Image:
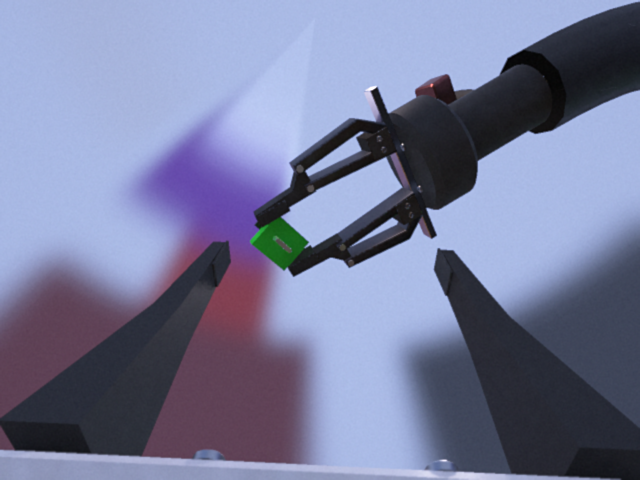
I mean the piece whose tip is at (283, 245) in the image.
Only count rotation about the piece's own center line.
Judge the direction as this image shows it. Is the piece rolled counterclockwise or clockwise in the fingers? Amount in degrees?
Counterclockwise, 16°

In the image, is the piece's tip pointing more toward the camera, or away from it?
Toward

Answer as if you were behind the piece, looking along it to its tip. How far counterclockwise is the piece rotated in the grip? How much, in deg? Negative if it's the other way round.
-16
